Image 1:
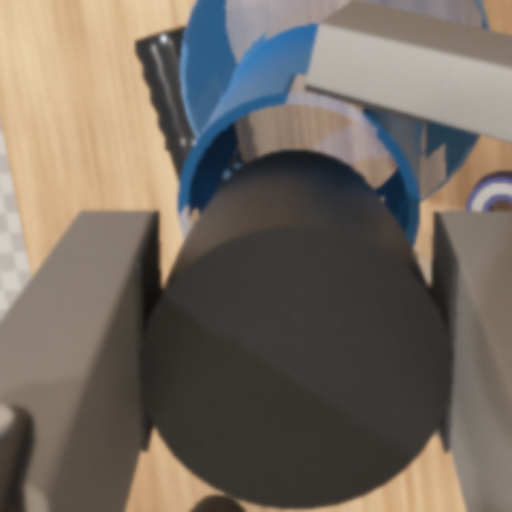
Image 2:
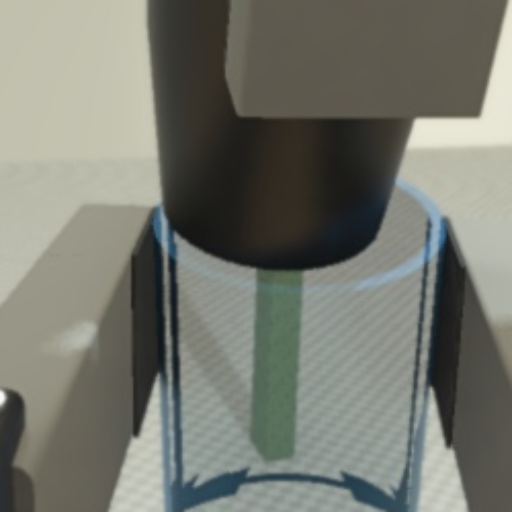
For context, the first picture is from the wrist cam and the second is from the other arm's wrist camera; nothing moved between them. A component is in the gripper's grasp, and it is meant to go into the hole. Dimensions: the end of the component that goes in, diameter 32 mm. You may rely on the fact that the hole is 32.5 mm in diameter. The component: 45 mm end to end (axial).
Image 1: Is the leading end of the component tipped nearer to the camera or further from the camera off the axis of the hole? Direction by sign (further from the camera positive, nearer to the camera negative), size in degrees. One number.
+5

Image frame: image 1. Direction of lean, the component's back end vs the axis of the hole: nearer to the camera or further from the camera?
nearer

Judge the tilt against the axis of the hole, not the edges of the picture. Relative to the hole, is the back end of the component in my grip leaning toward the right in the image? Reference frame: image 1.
Yes

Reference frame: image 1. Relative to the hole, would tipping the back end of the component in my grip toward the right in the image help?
No

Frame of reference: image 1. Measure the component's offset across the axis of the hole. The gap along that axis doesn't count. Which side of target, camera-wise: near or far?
Far.

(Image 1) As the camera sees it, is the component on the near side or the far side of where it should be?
the far side
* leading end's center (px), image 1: x=296, y=237
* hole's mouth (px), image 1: x=297, y=211
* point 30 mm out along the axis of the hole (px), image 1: x=272, y=300
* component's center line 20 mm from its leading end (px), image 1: x=296, y=288
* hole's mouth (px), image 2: x=299, y=218
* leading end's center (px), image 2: x=272, y=207
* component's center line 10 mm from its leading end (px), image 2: x=280, y=135
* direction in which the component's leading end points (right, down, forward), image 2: [-0.10, 0.84, 0.53]
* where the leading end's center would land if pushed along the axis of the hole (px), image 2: x=272, y=220
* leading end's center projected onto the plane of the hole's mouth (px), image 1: x=297, y=232

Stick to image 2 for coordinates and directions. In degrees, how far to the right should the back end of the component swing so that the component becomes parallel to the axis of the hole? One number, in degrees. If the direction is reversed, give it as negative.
-5

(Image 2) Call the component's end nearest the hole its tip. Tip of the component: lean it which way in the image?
Right
